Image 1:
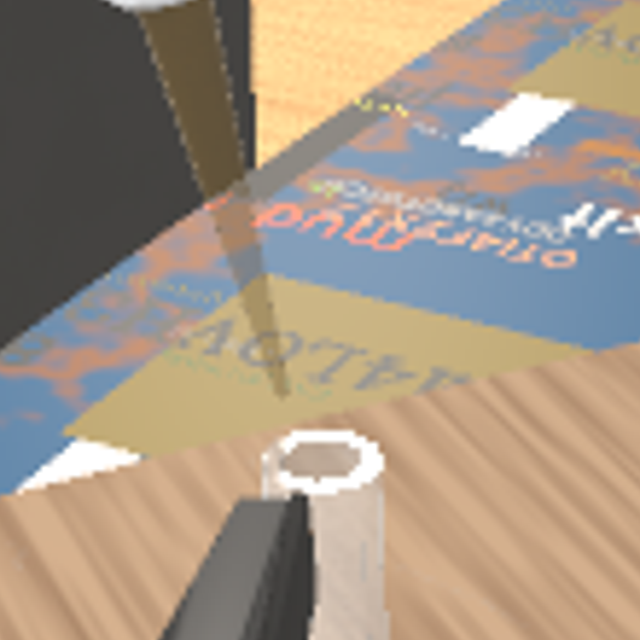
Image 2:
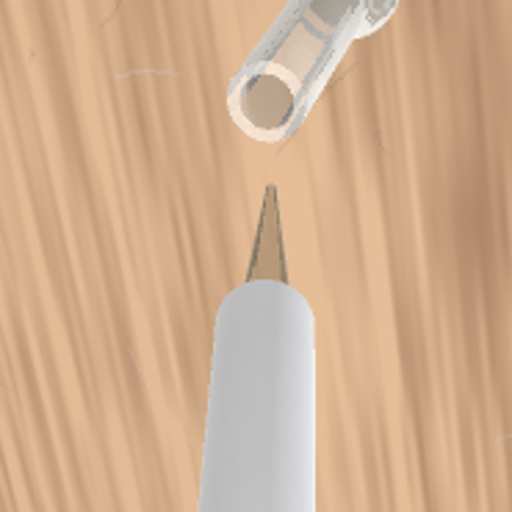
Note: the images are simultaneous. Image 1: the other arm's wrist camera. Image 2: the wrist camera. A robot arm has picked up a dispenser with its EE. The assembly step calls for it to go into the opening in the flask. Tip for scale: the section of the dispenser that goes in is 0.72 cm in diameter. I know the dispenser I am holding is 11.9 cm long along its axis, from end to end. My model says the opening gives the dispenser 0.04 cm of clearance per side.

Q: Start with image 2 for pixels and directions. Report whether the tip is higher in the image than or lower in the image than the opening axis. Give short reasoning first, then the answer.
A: Tip at [271, 188], opening at [266, 102]
Gap along the axis ≈ 0.8 mm
Pushed straight in, it lands at [272, 186]
Its miss has a component of 84.4 px toward the bottom of the picture
Scale that way ≈ 6.73 px/mm
Offset = 84.4 / 6.73 = 12.5 mm
Answer: Lower
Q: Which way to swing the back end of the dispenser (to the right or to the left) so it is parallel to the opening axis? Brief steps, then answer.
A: Tip at [271, 188]
50 mm back along its center line: [264, 337]
If it were straight, that would be at [183, 335]
The difference has a component of 79.3 px to the right
At about 7.81 px/mm, that's 79.3 / 7.81 = 10.2 mm
Its back end leans asin(10.2 / 50) = 12° that way, so its tip points to the left
Answer: Left
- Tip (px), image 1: [282, 393]
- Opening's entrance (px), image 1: [321, 459]
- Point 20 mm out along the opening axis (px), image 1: [315, 273]
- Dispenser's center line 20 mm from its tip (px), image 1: [234, 222]
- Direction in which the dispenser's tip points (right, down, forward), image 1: [0.15, 0.77, 0.63]
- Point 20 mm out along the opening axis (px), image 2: [233, 150]
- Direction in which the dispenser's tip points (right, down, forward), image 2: [0.00, -0.59, 0.81]
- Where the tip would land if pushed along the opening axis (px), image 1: [283, 399]
